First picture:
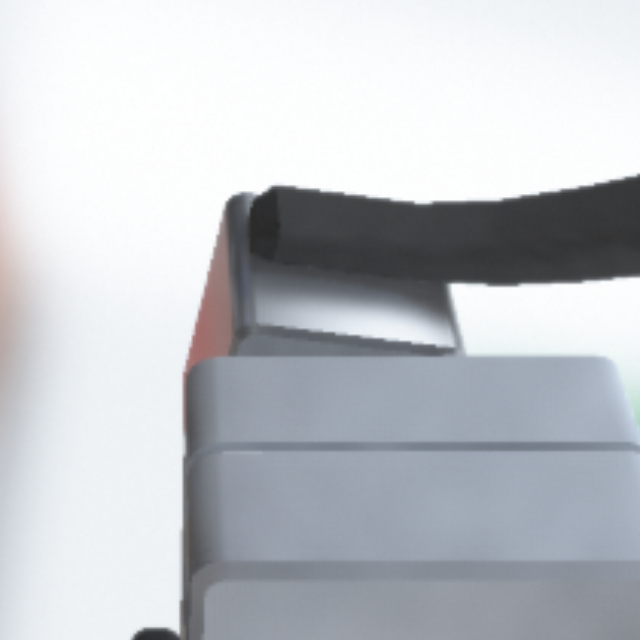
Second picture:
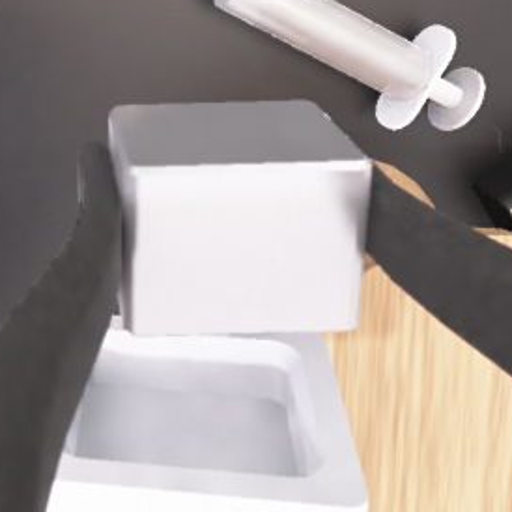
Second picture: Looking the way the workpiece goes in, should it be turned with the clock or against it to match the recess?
With it
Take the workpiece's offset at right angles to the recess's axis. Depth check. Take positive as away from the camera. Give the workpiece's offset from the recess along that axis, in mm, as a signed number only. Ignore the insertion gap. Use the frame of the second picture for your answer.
+4
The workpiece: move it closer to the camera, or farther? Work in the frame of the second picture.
Closer
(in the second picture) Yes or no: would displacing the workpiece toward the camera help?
Yes
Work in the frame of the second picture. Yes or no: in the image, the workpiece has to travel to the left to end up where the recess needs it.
Yes
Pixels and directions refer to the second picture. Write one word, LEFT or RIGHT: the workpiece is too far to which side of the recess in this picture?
RIGHT
